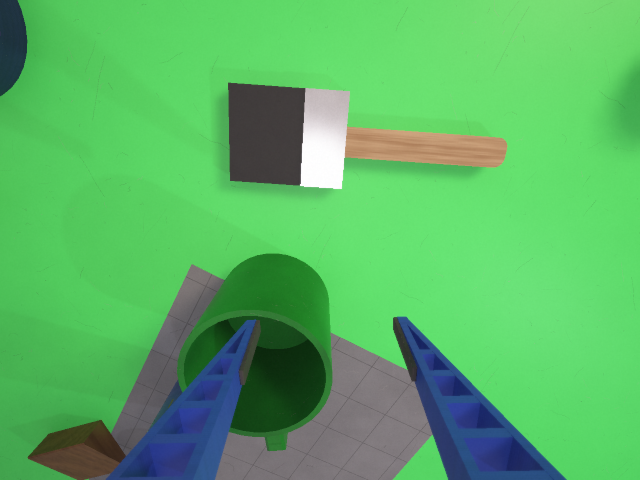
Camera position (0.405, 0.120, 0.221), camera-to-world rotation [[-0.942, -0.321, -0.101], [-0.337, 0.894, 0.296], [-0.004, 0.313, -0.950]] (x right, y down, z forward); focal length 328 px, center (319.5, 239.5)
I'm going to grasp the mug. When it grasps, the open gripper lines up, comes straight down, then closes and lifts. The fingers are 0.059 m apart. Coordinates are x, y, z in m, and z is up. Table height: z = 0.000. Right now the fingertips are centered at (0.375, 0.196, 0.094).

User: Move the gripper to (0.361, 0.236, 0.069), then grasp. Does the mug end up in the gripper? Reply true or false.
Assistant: true
